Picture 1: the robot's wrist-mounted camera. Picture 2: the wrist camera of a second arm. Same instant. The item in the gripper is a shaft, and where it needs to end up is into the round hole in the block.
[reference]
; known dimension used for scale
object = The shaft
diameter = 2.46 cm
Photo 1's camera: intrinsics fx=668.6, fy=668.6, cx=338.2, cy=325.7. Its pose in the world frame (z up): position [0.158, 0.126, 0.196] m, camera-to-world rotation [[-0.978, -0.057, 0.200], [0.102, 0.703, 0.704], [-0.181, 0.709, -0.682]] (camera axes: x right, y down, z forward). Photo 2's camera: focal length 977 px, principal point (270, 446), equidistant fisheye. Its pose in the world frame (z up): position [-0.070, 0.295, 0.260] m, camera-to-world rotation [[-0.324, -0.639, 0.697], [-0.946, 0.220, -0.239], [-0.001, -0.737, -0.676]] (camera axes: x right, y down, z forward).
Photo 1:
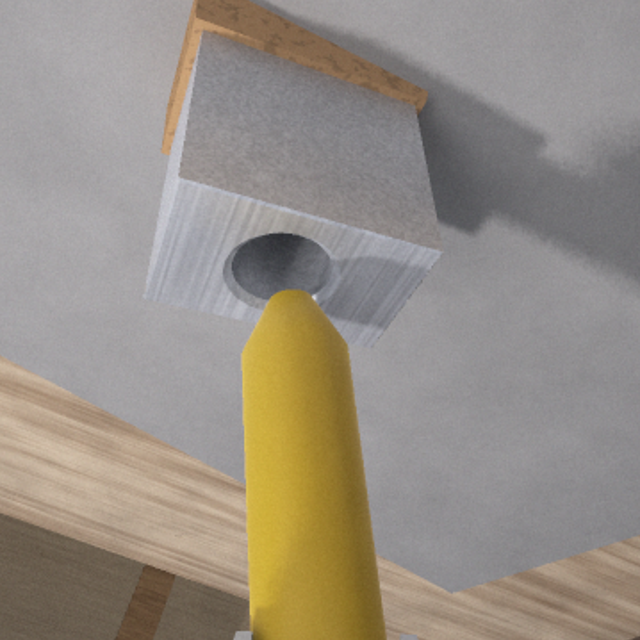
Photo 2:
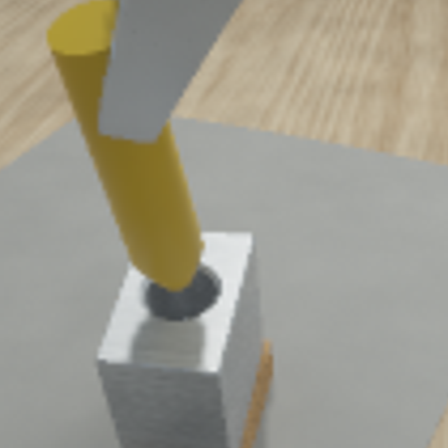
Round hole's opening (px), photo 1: (282, 275)
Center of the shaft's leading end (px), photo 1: (291, 302)
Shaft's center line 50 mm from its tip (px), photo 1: (307, 505)
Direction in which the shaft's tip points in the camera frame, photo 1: [-0.11, -0.84, 0.53]
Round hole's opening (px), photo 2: (180, 290)
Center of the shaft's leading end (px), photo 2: (176, 278)
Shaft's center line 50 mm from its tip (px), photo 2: (142, 175)
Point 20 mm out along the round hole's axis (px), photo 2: (173, 249)
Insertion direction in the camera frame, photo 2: [0.04, 0.56, 0.83]
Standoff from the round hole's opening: 8.4 mm
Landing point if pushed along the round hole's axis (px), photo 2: (179, 294)
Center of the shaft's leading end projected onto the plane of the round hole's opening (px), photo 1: (291, 276)

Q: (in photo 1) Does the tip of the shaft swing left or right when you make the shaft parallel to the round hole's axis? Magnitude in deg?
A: Right, 4°

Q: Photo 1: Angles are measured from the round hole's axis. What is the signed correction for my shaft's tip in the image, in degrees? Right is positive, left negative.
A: 4°

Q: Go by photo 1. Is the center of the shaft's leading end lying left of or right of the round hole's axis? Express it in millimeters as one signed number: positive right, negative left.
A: +2.2

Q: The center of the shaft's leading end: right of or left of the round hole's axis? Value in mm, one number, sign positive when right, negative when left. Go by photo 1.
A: +2.2

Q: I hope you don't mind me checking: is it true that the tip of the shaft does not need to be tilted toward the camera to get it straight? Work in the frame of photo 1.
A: Yes

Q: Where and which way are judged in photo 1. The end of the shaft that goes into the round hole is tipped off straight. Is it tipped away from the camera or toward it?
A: toward

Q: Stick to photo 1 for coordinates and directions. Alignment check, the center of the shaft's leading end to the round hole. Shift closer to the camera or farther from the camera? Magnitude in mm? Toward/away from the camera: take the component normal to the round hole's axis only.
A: Closer, 0.5 mm
